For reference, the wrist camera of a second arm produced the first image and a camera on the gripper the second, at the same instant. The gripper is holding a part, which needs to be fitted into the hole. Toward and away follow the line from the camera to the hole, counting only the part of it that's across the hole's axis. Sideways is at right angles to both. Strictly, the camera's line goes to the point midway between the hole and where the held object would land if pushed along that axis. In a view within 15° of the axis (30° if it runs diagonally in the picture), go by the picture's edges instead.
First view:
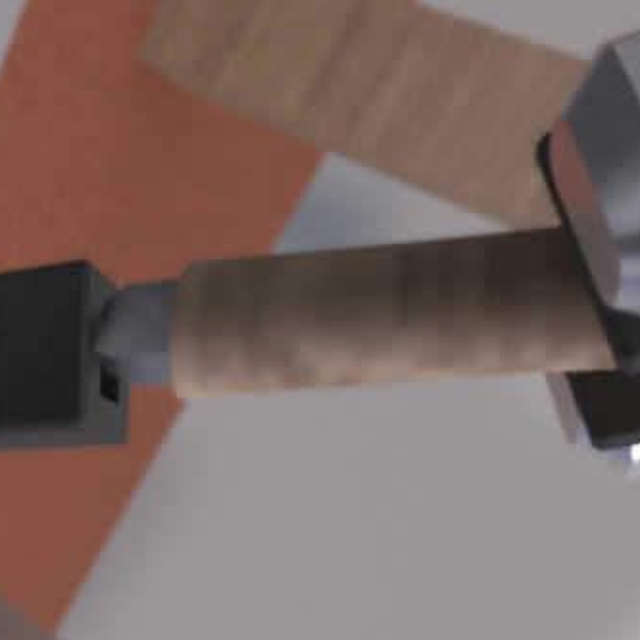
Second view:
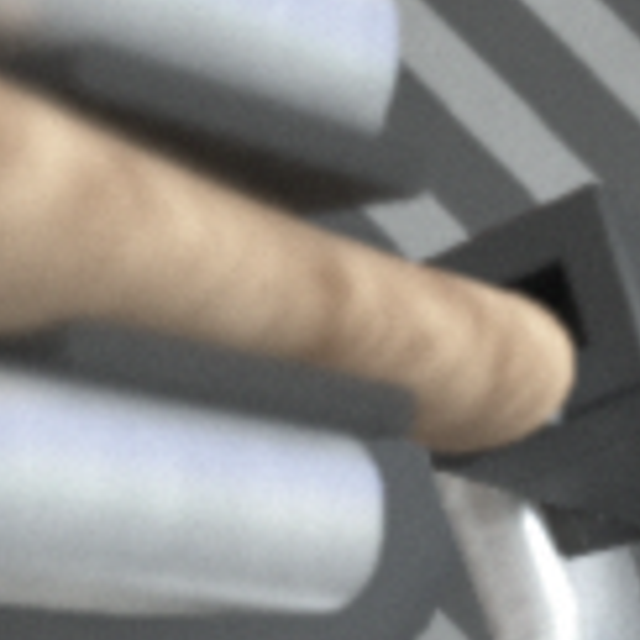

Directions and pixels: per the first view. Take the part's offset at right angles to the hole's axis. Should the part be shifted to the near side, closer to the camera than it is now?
No

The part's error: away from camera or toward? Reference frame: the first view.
Toward the camera.

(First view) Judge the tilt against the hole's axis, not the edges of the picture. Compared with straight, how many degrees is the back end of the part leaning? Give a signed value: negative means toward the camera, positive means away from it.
-4°

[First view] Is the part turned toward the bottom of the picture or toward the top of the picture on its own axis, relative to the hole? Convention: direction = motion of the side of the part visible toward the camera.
Up

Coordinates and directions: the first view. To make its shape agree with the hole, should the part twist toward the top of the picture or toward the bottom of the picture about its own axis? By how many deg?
20° down

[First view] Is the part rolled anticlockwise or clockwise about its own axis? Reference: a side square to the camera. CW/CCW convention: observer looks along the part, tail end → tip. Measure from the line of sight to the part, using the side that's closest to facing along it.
Clockwise
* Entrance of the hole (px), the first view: (110, 356)
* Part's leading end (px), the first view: (106, 337)
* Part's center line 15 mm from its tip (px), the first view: (343, 316)
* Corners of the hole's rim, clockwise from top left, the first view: (101, 307), (120, 322), (119, 403), (100, 393)
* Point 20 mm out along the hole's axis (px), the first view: (431, 324)
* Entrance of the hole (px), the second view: (513, 327)
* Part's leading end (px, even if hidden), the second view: (510, 385)
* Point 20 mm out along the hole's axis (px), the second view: (303, 234)
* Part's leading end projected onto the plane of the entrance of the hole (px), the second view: (515, 387)
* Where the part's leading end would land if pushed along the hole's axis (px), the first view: (98, 338)

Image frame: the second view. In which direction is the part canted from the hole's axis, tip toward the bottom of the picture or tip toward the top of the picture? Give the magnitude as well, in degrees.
1° up

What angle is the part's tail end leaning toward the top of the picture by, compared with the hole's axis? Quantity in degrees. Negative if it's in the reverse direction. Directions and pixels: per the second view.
-1
